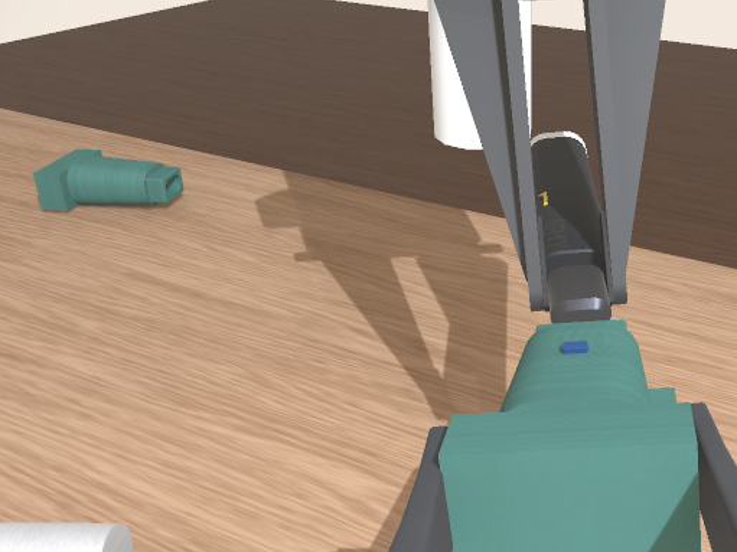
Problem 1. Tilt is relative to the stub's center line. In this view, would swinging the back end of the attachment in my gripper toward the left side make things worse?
Yes

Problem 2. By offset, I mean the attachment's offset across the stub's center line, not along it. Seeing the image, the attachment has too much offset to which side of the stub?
The left

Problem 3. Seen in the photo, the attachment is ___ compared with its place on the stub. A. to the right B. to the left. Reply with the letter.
B

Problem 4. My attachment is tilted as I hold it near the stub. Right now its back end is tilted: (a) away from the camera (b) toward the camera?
b

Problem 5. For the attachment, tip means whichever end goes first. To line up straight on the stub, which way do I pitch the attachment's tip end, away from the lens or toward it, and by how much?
Toward the lens, 8°

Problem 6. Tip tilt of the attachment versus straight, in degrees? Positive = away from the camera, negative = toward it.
+8°

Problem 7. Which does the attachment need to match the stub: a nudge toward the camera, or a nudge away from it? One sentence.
It needs a nudge away from the camera.
